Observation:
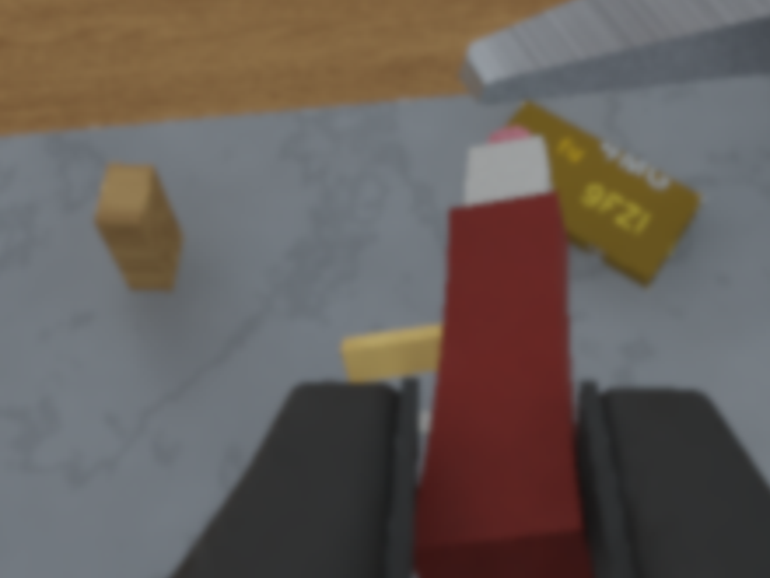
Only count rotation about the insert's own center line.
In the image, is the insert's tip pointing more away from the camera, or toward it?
Away

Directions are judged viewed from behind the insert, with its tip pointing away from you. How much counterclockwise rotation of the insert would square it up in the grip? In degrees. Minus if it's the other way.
-12

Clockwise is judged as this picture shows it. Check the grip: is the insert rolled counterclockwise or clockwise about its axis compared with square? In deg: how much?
Counterclockwise, 12 degrees
